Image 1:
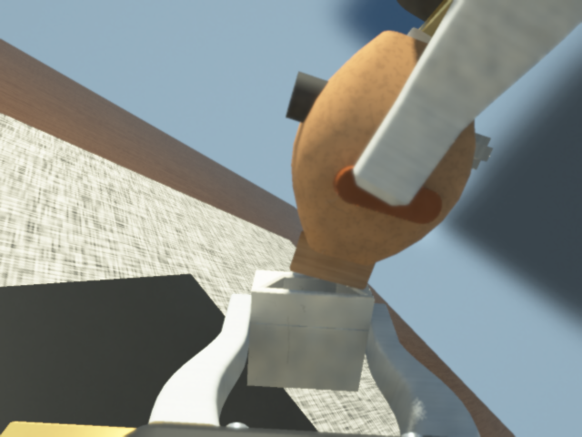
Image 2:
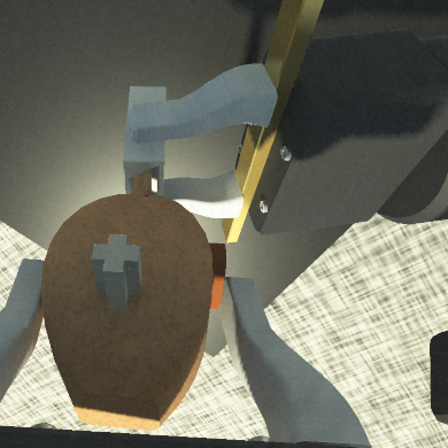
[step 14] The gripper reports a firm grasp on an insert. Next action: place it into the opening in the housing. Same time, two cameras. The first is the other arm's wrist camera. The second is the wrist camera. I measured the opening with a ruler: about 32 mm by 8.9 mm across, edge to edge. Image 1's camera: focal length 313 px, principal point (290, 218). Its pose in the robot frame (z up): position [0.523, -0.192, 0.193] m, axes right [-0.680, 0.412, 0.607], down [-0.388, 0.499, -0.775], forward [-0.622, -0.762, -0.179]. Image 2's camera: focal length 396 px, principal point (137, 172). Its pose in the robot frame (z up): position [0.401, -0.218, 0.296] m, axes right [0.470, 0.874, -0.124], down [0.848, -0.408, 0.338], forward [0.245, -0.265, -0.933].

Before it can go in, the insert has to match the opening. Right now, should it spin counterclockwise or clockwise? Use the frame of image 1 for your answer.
clockwise
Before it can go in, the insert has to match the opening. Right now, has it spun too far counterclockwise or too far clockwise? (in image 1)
counterclockwise
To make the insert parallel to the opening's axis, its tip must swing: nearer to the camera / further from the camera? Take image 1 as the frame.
Further
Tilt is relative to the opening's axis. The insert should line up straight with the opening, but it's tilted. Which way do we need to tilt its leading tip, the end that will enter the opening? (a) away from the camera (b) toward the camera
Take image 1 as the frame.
a
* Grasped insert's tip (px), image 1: (325, 276)
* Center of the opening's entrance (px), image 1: (311, 283)
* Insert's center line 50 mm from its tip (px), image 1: (380, 125)
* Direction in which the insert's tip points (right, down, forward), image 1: [-0.29, 0.92, 0.25]
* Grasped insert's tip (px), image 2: (144, 194)
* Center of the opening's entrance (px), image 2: (144, 194)
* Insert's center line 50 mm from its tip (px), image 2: (127, 326)
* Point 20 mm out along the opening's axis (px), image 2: (141, 243)
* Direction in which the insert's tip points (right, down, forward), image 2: [0.10, -0.65, 0.76]
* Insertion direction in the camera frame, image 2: [0.06, -0.80, 0.60]
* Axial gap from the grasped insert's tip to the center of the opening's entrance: 2.7 mm
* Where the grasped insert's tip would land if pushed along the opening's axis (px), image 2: (144, 187)
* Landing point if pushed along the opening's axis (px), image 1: (324, 284)
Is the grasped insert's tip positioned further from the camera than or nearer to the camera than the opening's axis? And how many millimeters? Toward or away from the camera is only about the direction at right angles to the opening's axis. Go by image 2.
Nearer, 4.3 mm
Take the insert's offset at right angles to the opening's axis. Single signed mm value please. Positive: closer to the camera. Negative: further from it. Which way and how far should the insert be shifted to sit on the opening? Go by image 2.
-4.3
